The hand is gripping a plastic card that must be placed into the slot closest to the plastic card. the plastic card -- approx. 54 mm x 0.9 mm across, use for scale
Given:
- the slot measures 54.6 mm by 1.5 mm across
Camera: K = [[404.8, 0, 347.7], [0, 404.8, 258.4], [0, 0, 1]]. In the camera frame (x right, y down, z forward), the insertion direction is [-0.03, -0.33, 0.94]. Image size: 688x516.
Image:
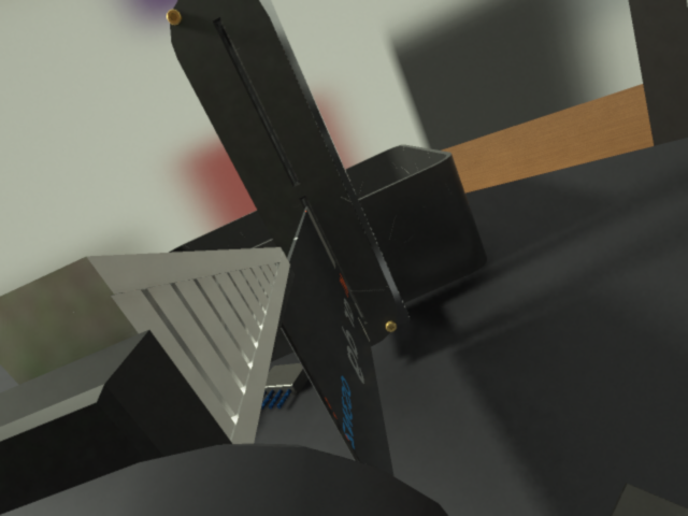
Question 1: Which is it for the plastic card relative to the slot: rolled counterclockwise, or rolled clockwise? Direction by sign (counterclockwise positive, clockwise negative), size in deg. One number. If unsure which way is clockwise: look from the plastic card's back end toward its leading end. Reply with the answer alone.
0
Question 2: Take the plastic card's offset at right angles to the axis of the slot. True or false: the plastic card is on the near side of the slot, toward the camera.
False
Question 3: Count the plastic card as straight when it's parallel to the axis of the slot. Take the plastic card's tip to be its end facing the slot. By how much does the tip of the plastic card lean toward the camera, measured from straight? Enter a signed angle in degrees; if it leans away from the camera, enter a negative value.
-2°
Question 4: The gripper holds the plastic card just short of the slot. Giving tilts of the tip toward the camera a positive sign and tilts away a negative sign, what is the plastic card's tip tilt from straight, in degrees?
-2°
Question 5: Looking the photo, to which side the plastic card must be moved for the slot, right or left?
Left
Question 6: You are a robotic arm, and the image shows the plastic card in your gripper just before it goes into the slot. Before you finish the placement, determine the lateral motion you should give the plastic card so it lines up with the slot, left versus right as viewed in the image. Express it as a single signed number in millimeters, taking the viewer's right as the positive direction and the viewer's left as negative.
-1.2 mm
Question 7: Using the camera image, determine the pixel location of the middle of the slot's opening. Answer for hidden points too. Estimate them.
(335, 264)
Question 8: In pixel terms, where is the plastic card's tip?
(338, 272)
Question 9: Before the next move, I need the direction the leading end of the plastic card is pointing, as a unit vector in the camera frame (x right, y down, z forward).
[-0.04, -0.30, 0.95]
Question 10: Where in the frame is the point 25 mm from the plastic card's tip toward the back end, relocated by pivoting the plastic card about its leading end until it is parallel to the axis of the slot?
(338, 301)
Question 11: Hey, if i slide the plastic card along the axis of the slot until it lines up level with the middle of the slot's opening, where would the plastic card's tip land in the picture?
(338, 269)
